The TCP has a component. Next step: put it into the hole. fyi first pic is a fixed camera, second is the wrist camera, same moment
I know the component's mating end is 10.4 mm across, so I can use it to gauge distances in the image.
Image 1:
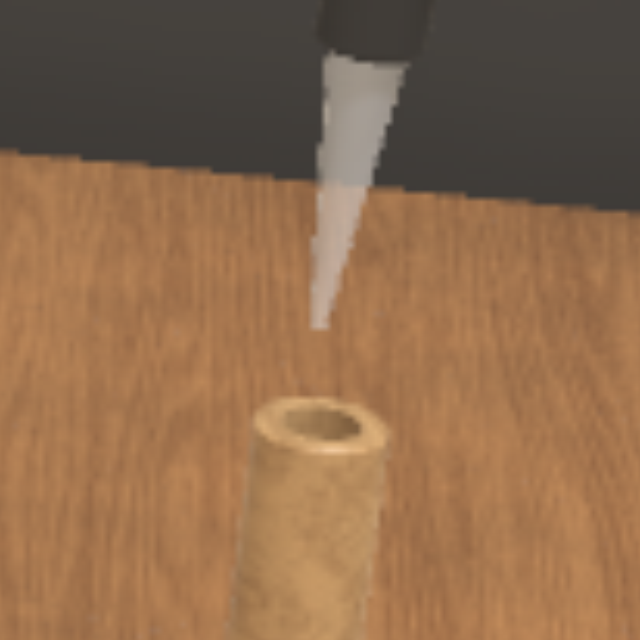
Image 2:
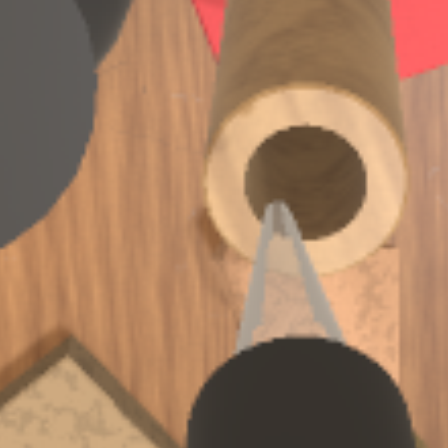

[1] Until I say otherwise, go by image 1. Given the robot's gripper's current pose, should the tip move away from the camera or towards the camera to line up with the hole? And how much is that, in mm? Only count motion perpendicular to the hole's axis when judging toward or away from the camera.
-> Towards, 2.2 mm

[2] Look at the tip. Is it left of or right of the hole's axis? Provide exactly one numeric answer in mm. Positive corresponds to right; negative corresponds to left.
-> -2.3

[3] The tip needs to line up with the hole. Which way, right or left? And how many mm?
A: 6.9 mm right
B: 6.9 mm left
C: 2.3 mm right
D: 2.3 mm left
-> C
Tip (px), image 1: (317, 326)
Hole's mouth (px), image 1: (322, 423)
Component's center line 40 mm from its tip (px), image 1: (369, 45)
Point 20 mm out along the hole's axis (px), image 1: (339, 286)
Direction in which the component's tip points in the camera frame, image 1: [-0.11, 0.91, 0.41]
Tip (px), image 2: (277, 213)
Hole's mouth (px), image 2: (305, 183)
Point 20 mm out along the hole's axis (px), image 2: (304, 271)
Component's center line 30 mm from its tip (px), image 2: (292, 368)
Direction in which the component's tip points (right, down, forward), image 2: [-0.03, -0.39, 0.92]
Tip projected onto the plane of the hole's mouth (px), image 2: (279, 159)
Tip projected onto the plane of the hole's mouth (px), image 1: (305, 415)
